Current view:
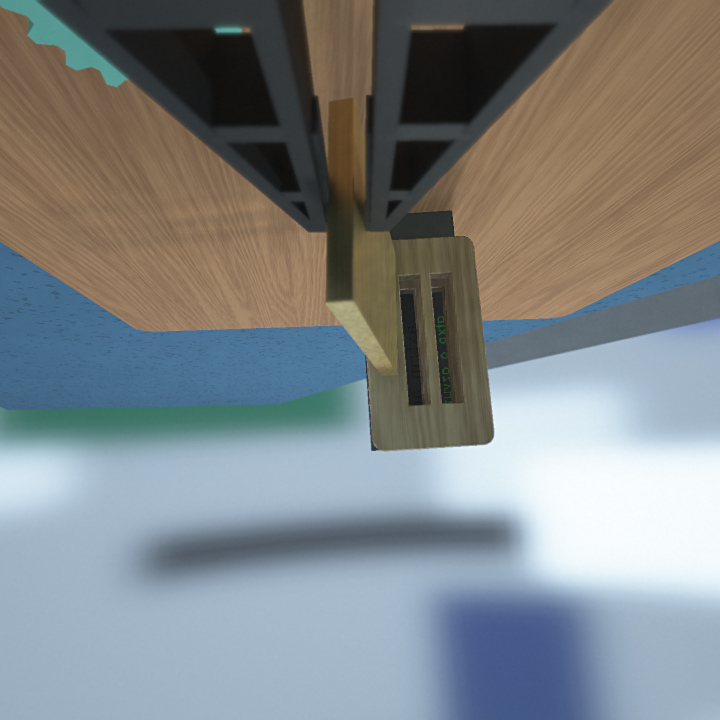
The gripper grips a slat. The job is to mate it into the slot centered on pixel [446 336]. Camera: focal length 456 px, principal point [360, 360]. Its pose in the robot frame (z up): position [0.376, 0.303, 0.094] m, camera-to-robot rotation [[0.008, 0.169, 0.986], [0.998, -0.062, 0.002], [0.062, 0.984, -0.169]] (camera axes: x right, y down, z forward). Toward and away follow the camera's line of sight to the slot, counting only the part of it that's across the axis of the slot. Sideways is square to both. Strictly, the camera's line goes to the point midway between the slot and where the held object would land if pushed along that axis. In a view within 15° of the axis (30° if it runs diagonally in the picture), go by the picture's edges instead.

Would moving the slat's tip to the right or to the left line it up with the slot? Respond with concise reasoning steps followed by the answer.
Tip at [388, 313], slot at [446, 336]
Gap along the axis ≈ 1.7 mm
Pushed straight in, it lands at [388, 314]
Its miss has a component of 62.2 px to the left
Scale that way ≈ 2.9 px/mm
Offset = 62.2 / 2.9 = 21.4 mm
Answer: right

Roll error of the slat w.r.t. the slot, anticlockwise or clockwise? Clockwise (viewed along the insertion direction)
clockwise

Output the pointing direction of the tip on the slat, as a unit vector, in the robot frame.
[0.98, 0.18, 0.06]

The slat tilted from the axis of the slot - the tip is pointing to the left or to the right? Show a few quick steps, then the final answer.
Tip at [388, 313]
50 mm back along its center line: [361, 247]
If it were straight, that would be at [400, 255]
The difference has a component of 39.0 px to the left
At about 4.19 px/mm, that's 39.0 / 4.19 = 9.3 mm
Its tail end leans asin(9.3 / 50) = 11° that way, so its tip points to the right
Answer: right

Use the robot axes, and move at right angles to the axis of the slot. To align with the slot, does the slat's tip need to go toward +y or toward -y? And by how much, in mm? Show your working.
Move to the right ≈ 21.4 mm, along [0.00, 0.87, 0.49]
Move further from the camera ≈ 1.7 mm, along [0.00, 0.49, -0.87]
y: 21.4 × 0.87 + 1.7 × 0.49 = 19.5 mm
Answer: +y, 19.5 mm

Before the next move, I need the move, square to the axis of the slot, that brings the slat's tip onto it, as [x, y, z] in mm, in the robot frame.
[0.0, 19.5, 9.0]

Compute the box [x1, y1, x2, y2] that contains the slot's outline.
[430, 272, 464, 403]

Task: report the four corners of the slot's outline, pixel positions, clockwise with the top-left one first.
[430, 273], [451, 272], [464, 402], [442, 403]

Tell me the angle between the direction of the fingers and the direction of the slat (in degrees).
11°

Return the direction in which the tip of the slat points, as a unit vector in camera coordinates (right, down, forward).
[0.19, 0.22, 0.96]

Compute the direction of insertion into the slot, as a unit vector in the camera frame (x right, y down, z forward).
[0.01, 0.17, 0.99]

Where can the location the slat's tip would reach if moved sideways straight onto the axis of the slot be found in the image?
[447, 335]
